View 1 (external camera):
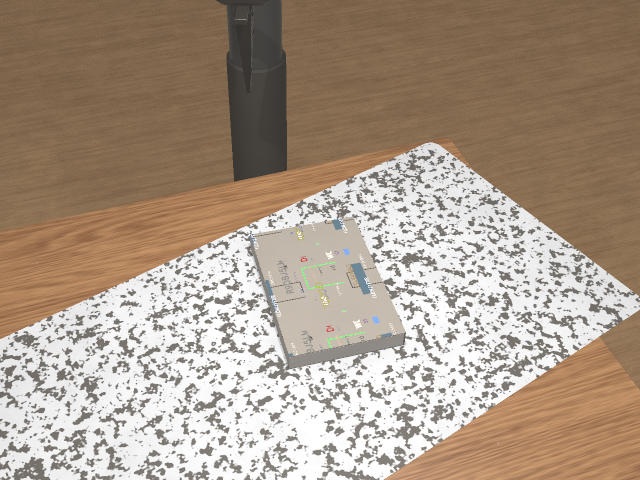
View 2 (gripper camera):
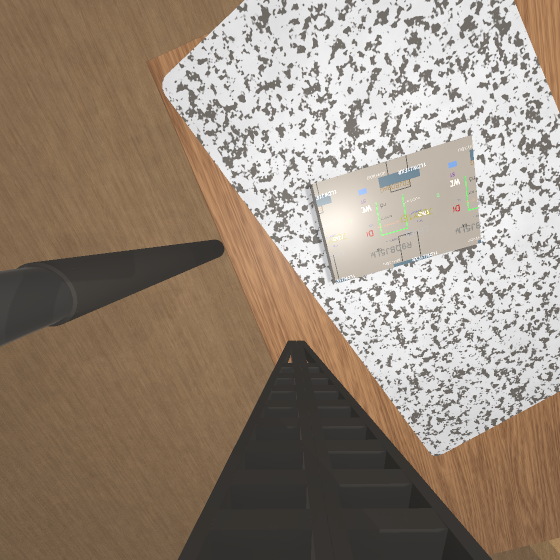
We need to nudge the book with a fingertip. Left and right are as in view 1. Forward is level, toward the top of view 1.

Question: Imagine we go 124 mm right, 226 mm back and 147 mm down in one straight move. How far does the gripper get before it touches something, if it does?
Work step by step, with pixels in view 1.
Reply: Path of the gripper's tip: (248, 90) to (361, 335)
Height above the table: 179 mm to 32 mm
Nothing is in the way.
Answer: All the way
